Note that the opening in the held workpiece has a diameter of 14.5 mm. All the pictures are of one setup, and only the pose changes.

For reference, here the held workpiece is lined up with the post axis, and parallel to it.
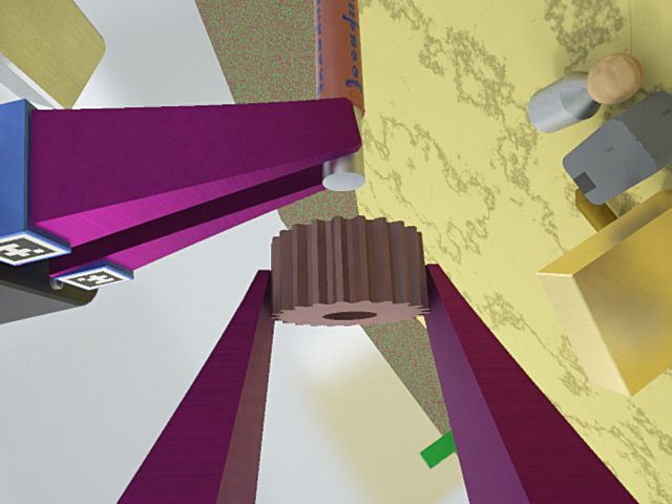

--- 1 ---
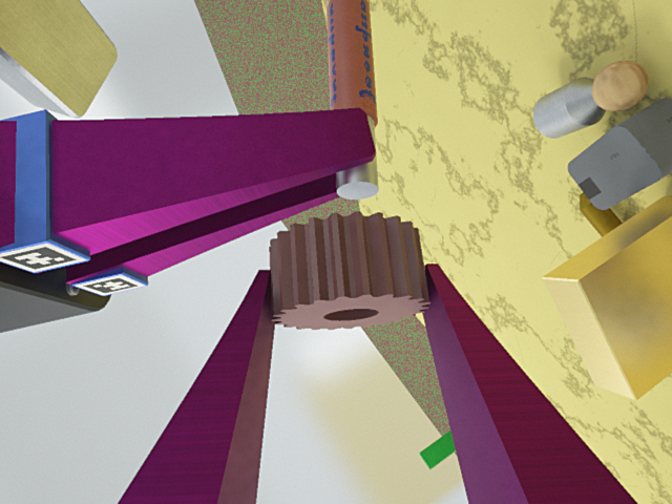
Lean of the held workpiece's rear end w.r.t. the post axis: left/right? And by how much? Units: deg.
right, 3°
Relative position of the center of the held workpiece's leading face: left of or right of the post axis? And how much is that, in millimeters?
left, 5 mm
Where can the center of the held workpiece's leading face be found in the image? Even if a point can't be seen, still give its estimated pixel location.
[344, 243]

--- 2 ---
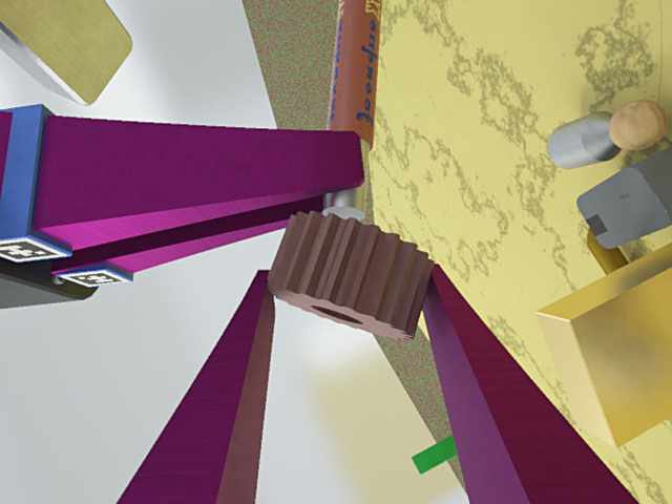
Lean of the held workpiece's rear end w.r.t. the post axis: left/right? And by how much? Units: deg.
left, 14°
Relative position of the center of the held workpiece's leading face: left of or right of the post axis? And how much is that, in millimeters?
right, 5 mm
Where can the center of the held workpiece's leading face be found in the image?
[360, 245]

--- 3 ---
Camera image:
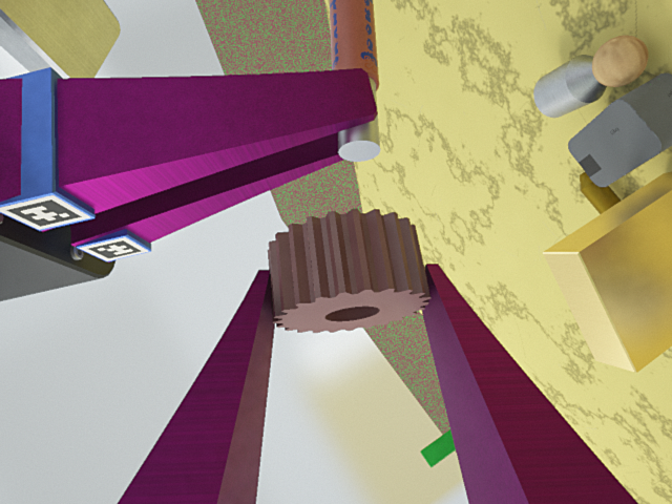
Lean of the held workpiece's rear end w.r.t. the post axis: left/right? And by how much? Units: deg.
right, 5°
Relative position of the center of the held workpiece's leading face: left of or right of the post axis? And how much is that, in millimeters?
left, 6 mm
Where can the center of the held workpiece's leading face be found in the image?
[342, 243]

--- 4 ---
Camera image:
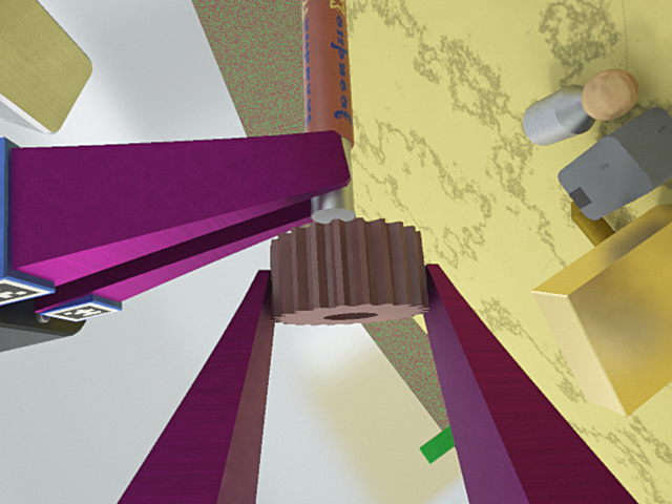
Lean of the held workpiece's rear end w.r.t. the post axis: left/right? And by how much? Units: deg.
right, 1°
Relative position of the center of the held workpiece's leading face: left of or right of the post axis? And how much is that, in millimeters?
right, 3 mm
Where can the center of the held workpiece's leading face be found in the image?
[345, 243]

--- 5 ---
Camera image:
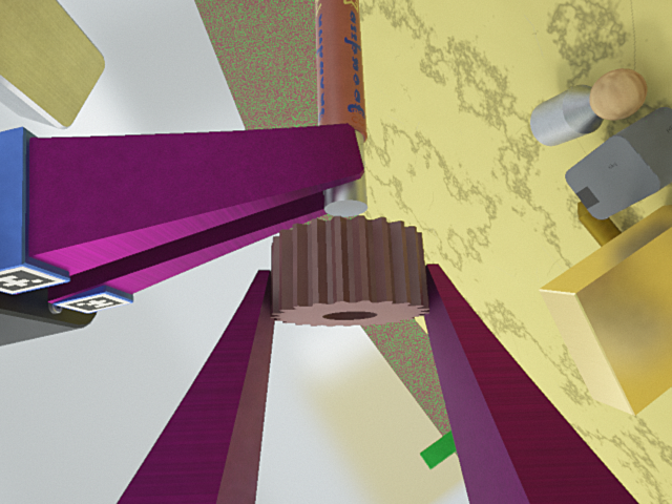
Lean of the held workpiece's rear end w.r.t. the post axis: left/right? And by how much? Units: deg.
0°
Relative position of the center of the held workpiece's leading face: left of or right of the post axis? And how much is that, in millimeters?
0 mm
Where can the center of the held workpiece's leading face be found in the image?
[346, 243]
